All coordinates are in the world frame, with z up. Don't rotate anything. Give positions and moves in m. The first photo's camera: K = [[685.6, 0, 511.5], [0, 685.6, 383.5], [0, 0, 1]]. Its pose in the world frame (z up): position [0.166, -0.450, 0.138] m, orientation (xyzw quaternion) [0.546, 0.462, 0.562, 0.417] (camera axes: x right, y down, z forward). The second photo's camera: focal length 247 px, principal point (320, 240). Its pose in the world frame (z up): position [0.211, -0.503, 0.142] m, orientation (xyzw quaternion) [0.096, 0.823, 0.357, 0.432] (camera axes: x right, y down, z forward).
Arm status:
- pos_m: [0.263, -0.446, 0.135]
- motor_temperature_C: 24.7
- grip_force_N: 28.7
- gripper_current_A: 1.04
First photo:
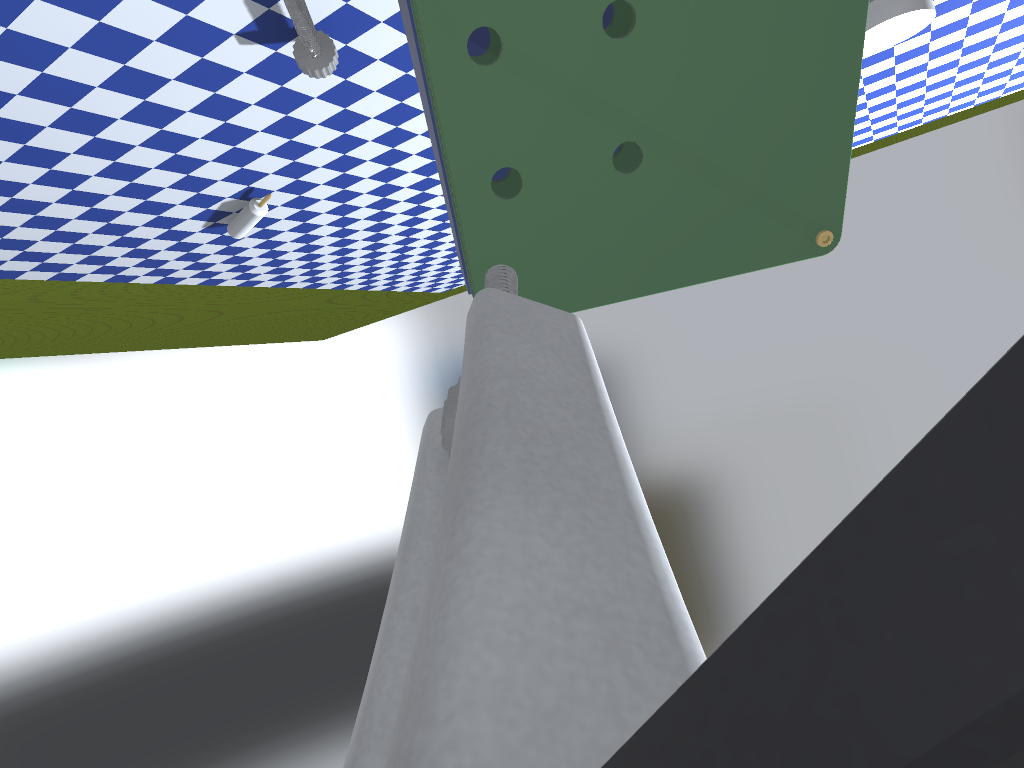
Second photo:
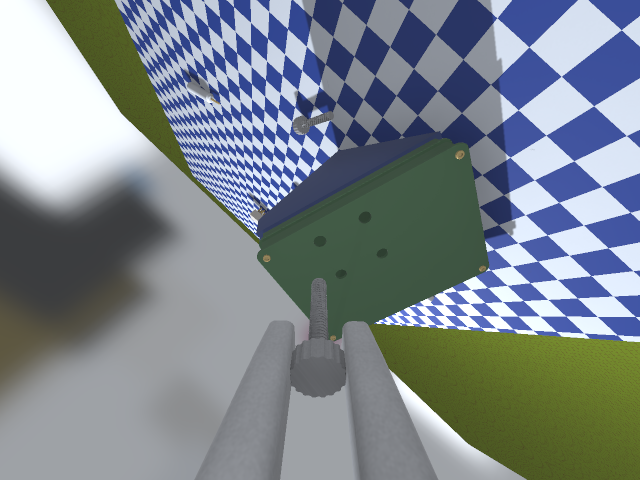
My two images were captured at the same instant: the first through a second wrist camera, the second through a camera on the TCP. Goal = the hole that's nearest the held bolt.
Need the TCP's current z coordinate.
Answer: 0.135
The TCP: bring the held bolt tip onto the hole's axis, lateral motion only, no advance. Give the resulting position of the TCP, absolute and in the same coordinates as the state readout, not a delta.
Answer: [0.262, -0.437, 0.133]
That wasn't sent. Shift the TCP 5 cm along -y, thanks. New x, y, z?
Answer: [0.263, -0.496, 0.135]
